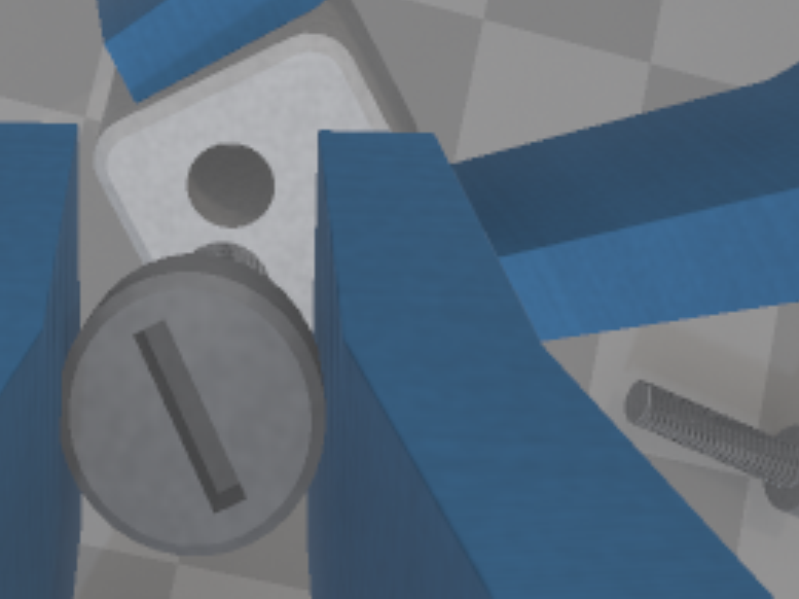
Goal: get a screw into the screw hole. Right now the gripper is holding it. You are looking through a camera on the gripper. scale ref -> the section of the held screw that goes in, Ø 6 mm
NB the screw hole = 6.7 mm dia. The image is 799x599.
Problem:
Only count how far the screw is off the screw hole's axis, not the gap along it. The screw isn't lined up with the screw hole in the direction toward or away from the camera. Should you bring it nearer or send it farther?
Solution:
Farther

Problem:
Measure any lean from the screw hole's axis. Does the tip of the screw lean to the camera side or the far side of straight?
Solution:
It leans to the far side, by 16°.

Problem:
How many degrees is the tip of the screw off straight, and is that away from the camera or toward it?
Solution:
16°, away from the camera

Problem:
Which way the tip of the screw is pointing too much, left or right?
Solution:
It points too much to the right.

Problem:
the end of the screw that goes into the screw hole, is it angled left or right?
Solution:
right
